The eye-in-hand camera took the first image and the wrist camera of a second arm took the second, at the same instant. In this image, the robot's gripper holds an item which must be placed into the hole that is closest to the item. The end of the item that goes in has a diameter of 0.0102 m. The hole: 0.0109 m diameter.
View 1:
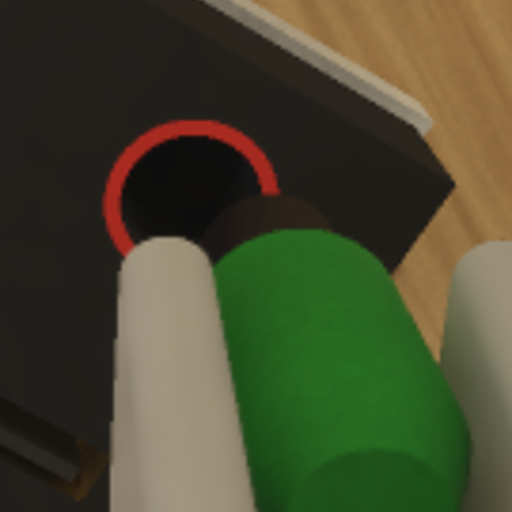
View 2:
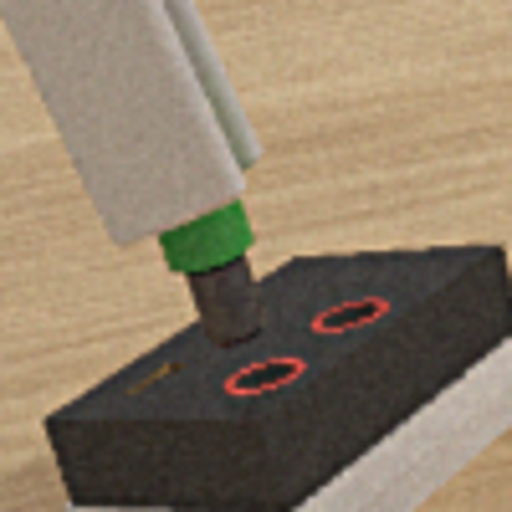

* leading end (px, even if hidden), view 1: (264, 252)
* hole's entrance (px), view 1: (191, 203)
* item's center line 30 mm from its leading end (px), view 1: (336, 438)
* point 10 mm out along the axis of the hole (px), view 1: (203, 245)
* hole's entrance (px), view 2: (264, 376)
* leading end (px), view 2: (240, 337)
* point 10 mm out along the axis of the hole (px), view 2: (247, 318)
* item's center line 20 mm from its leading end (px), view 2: (199, 217)
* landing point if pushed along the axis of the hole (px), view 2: (255, 387)
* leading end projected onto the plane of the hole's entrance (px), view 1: (251, 215)
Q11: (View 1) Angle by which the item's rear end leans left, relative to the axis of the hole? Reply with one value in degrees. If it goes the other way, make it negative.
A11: 0
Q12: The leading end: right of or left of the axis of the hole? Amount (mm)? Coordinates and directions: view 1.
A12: right, 4.0 mm
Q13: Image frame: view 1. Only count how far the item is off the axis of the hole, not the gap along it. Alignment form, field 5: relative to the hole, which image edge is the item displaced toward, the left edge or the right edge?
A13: Right edge
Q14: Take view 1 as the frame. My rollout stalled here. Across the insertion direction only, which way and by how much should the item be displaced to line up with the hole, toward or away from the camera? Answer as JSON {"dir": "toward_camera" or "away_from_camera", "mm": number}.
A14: {"dir": "toward_camera", "mm": 2.4}
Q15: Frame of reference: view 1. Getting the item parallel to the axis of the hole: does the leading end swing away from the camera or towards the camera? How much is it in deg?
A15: away, 2°
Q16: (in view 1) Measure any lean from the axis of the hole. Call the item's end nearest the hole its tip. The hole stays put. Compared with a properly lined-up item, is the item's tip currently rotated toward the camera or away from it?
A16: The tip is rotated 2° toward the camera.
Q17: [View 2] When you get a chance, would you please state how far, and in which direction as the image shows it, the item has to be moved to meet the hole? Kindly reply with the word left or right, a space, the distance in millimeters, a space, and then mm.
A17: right 1.9 mm
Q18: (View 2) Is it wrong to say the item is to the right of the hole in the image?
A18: Yes
